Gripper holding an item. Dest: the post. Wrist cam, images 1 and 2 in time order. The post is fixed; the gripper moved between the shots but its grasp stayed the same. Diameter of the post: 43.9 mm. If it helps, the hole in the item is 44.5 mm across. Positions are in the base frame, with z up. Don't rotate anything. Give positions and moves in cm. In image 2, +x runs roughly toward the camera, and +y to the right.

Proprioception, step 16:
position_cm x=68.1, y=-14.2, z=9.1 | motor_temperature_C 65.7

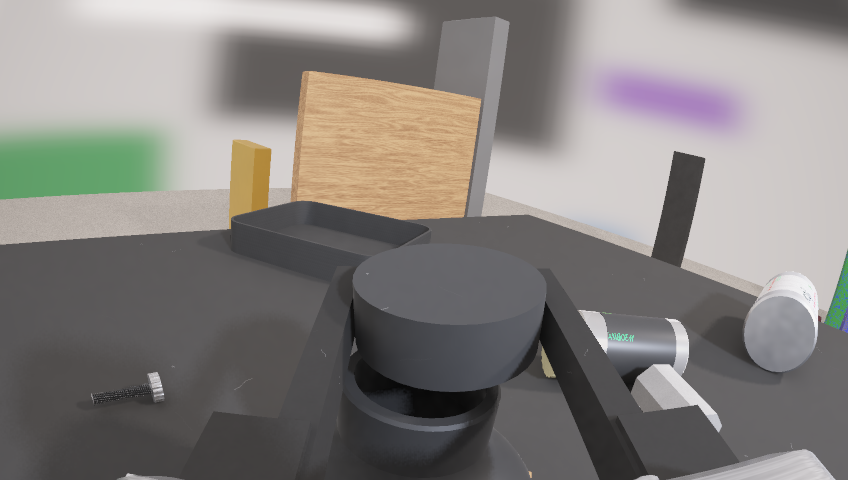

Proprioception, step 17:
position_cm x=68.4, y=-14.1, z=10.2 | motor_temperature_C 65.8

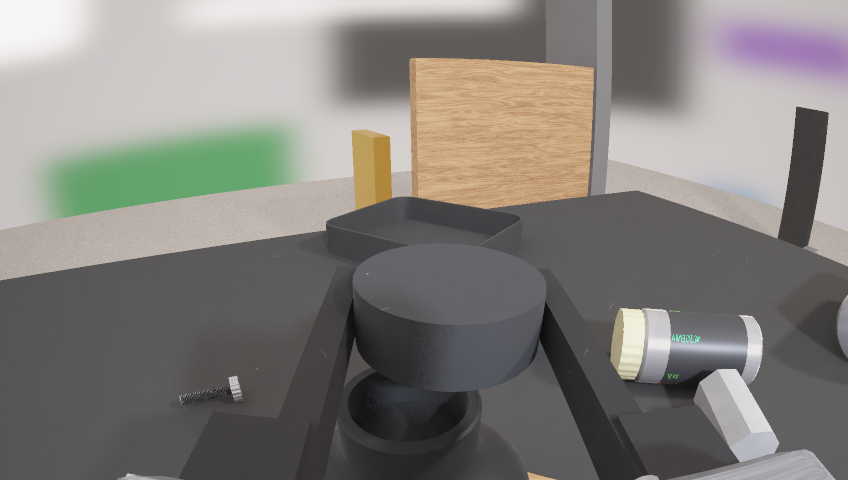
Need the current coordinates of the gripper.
x=68.4, y=-14.1, z=10.2

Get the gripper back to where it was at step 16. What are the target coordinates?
x=68.1, y=-14.2, z=9.1

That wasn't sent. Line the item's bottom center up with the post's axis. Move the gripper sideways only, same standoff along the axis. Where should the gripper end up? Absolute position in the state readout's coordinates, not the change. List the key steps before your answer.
Now at x=68.4, y=-14.1, z=10.2
Move by x=0.1, y=-1.1, z=0.0
x: 68.4 + 0.1 = 68.5
y: -14.1 - 1.1 = -15.2
z: 10.2 + 0.0 = 10.2
Final answer: x=68.5, y=-15.2, z=10.2
